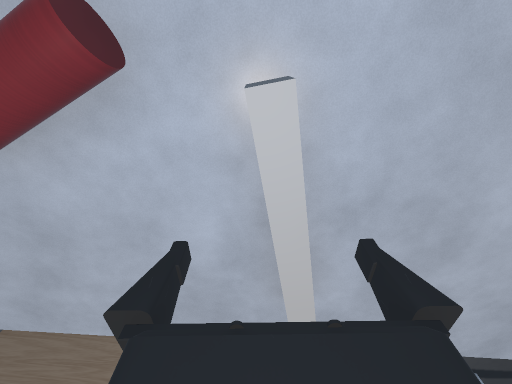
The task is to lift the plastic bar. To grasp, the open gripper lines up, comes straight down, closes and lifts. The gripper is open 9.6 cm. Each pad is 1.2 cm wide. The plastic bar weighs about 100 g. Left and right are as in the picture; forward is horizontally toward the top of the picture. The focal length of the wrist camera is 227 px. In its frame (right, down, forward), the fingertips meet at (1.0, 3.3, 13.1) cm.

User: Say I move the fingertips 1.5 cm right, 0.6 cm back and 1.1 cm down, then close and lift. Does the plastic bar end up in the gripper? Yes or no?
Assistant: No

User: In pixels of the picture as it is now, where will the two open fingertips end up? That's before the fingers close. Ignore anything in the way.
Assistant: (218, 245) and (370, 243)

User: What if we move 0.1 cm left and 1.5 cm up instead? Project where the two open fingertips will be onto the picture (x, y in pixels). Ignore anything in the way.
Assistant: (180, 270) and (364, 268)

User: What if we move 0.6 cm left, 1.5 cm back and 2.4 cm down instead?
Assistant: (192, 242) and (329, 240)
